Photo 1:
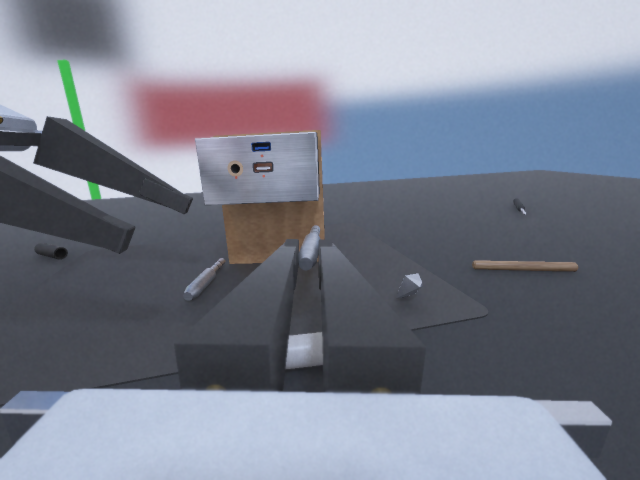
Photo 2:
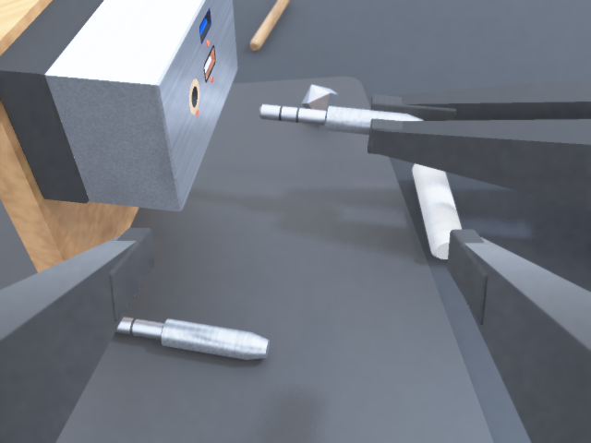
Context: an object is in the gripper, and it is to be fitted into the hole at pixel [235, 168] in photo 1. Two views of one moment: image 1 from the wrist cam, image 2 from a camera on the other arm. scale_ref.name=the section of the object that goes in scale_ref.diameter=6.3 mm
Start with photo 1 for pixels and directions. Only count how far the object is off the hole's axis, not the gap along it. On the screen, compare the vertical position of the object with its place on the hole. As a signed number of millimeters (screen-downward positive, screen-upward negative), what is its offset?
+41.6 mm

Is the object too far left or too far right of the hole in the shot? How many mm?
Right, 58.0 mm

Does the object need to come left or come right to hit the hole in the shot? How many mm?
Left, 58.0 mm

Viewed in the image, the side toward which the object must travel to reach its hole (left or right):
Left

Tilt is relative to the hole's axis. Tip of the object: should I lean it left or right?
Left.
